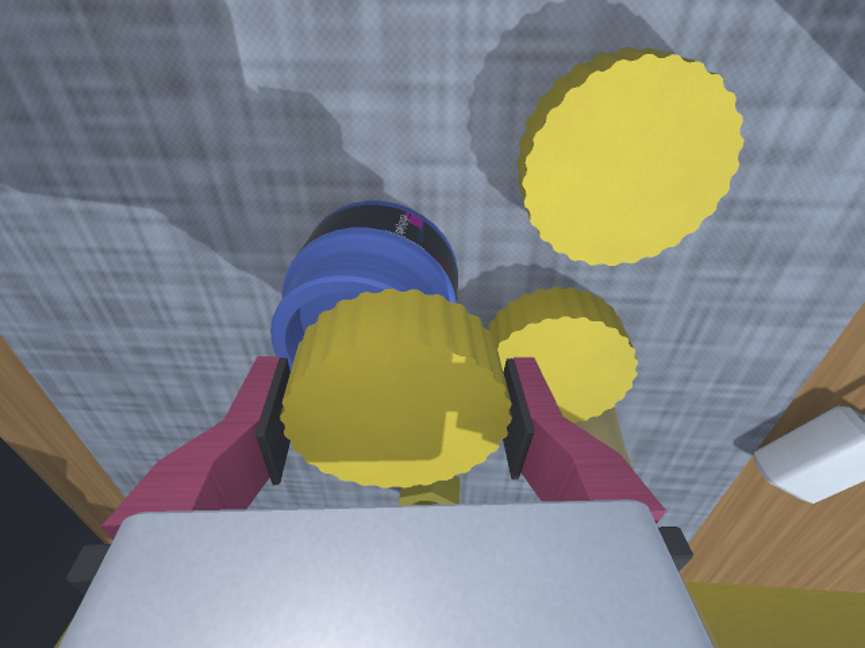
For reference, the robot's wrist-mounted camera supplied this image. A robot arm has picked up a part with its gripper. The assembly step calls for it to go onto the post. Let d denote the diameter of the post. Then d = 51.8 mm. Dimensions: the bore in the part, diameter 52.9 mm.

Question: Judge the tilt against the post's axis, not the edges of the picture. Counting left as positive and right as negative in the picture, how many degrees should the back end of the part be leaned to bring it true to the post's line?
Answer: 7.6°
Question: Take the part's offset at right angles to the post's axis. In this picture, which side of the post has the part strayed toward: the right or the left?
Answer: It has strayed toward the right.
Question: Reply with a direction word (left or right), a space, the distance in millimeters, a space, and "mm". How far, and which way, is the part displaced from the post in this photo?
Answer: right 13.4 mm
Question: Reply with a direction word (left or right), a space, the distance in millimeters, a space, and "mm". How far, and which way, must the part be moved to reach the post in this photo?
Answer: left 13.4 mm
